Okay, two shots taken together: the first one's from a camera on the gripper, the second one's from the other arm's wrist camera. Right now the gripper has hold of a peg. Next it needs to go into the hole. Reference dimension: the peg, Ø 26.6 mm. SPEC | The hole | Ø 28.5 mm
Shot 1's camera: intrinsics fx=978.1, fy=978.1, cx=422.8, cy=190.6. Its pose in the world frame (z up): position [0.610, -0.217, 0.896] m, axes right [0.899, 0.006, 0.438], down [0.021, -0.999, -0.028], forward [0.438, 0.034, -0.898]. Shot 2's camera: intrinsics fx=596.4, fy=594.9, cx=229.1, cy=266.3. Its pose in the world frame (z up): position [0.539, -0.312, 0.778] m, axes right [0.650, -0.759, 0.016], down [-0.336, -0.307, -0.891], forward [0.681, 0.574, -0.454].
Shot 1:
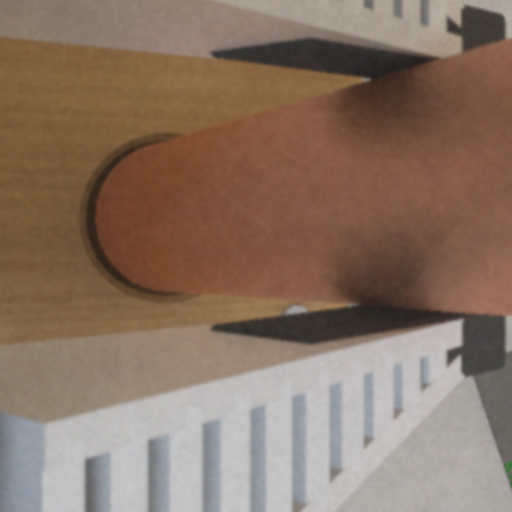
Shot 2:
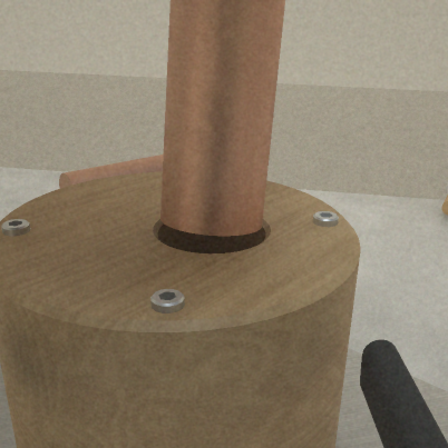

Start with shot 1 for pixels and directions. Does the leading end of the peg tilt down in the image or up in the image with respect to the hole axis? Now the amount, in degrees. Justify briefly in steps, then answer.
Leading end at [170, 217]
50 mm back along its center line: [297, 203]
If it were straight, that would be at [247, 215]
The difference has a component of 12.6 px up in the image
At about 7.38 px/mm, that's 12.6 / 7.38 = 1.7 mm
Its back end leans asin(1.7 / 50) = 2° that way, so its leading end points down in the image
So: down, 2°
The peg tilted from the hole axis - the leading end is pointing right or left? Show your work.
Leading end at [170, 217]
50 mm back along its center line: [297, 203]
If it were straight, that would be at [247, 215]
The difference has a component of 50.9 px right
At about 7.13 px/mm, that's 50.9 / 7.13 = 7.1 mm
Its back end leans asin(7.1 / 50) = 8° that way, so its leading end points left
So: left
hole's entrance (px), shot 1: [168, 217]
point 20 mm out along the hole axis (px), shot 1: [193, 217]
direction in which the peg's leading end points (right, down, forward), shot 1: [-0.56, 0.06, 0.83]
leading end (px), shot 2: [211, 221]
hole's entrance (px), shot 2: [211, 228]
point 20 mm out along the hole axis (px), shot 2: [212, 154]
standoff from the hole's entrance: 2.0 mm
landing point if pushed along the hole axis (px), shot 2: [211, 228]
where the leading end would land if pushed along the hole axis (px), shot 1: [168, 217]
